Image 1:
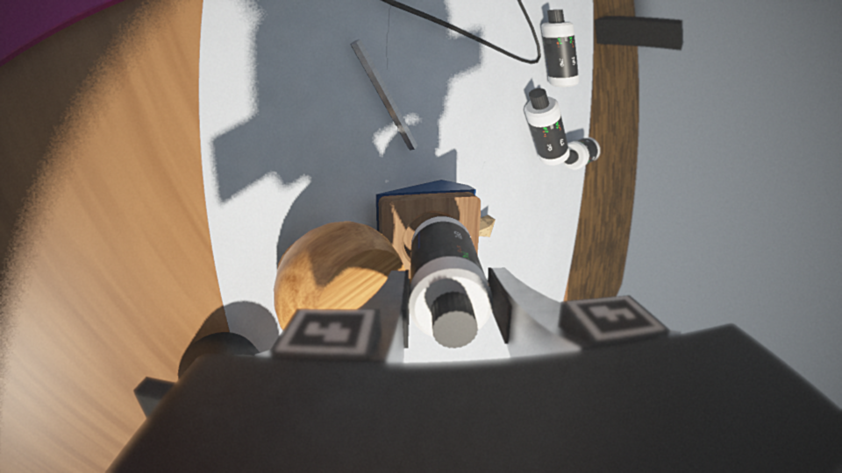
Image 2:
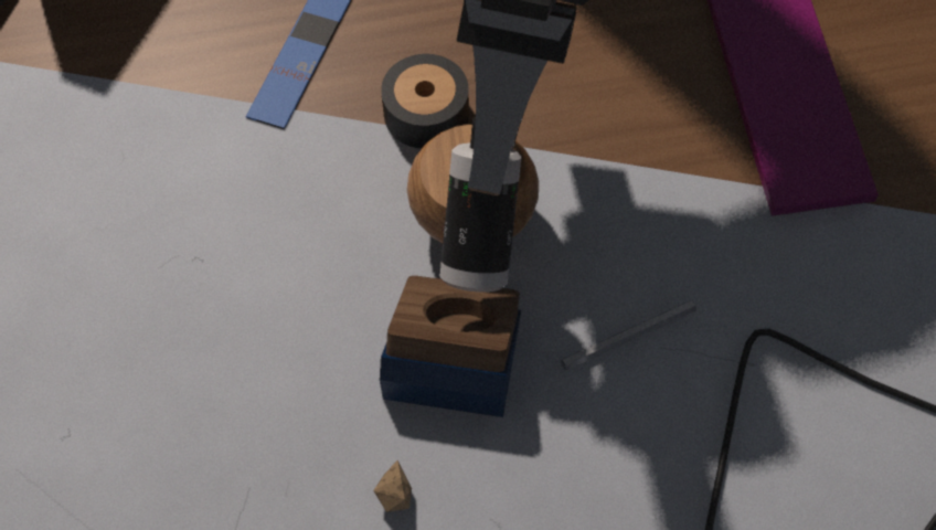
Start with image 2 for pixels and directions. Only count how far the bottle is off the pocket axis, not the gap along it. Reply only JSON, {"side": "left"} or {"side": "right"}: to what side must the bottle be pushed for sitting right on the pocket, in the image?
{"side": "left"}
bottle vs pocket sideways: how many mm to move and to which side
4 mm, left
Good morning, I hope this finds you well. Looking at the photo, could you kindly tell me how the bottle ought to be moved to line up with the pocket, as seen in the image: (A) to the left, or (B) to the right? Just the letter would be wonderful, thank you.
A
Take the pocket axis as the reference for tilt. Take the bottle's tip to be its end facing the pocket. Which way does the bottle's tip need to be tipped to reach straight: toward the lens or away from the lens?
Away from the lens, by 14°.
